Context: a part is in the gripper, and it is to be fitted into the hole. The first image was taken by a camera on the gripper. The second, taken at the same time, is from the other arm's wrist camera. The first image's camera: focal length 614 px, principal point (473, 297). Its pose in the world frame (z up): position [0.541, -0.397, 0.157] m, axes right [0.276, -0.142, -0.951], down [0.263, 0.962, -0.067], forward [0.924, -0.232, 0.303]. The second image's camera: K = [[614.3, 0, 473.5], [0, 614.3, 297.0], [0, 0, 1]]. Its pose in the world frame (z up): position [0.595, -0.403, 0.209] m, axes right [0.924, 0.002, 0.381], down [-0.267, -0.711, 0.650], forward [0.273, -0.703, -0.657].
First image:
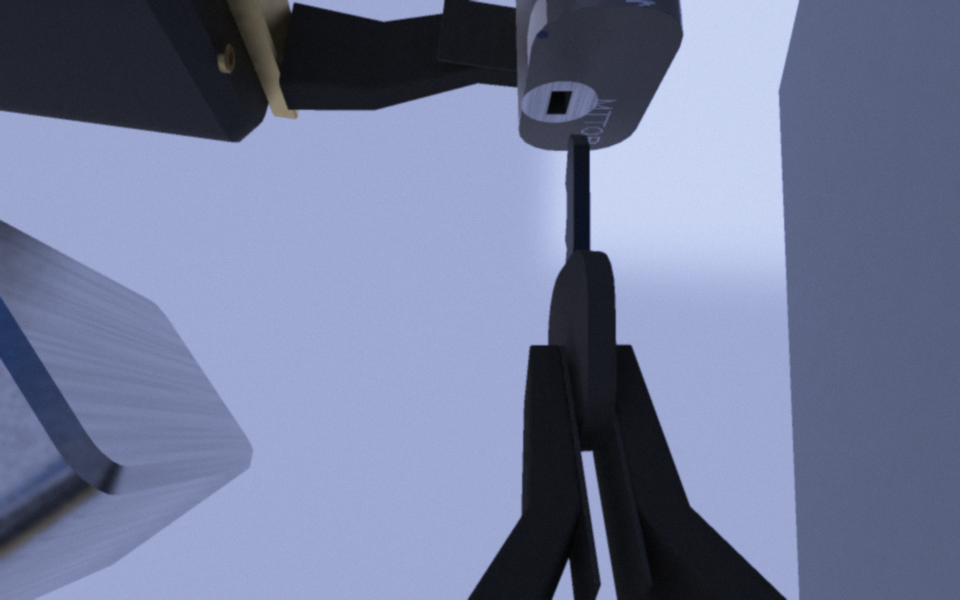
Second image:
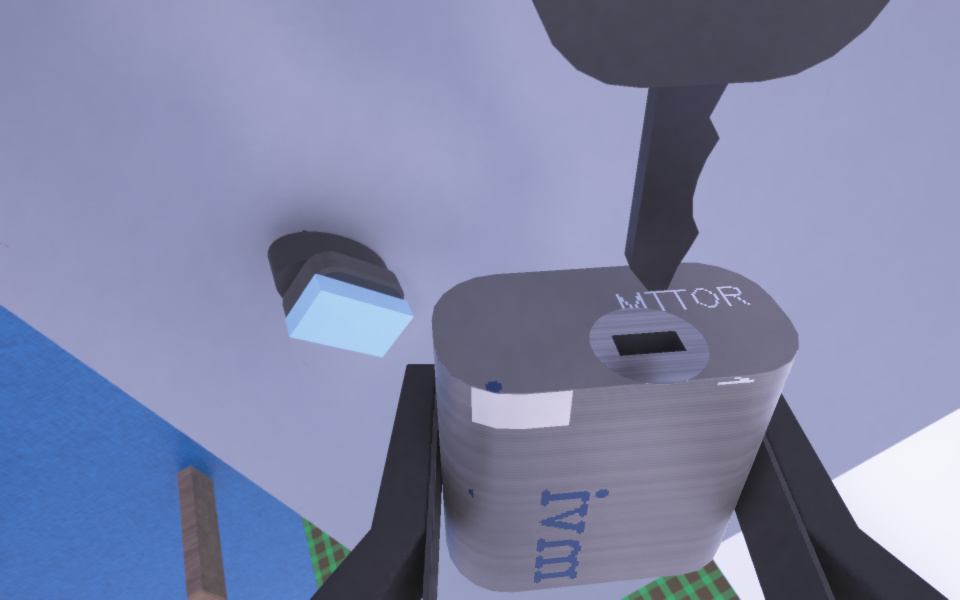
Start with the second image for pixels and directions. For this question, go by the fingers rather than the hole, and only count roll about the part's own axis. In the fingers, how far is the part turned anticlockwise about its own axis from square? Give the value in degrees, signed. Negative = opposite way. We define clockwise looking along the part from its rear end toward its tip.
-3

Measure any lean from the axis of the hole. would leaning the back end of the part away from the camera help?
yes

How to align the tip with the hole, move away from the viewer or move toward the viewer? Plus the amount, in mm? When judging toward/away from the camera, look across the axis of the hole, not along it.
toward, 2.8 mm

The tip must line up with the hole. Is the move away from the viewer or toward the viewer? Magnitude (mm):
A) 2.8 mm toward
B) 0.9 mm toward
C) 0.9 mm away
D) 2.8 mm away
A

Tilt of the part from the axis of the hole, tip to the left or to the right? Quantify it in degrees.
0 degrees

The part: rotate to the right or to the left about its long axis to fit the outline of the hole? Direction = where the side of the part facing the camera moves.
right

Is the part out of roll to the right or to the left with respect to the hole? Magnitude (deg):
left, 3 degrees

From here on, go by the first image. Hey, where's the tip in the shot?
(577, 137)

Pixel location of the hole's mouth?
(559, 102)

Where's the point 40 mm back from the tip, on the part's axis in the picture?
(576, 385)

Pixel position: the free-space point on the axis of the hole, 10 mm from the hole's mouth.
(561, 159)

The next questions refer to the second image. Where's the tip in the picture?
(654, 282)

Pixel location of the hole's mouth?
(648, 343)

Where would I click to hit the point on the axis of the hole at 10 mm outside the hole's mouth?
(664, 264)

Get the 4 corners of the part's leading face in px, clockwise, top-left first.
(642, 275), (660, 275), (667, 290), (648, 291)

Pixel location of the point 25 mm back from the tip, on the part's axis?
(701, 32)

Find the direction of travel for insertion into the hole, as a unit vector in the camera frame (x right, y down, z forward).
[0.01, 0.81, 0.59]

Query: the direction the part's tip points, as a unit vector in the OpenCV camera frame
[0.04, 0.77, 0.63]

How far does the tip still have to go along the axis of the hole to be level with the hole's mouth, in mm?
5.8 mm

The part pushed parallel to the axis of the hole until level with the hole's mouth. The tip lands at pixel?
(645, 326)

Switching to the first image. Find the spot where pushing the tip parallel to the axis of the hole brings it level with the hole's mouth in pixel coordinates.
(575, 105)

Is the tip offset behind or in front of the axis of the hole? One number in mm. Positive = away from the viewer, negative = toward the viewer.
1.1

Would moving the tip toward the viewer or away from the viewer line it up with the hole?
toward
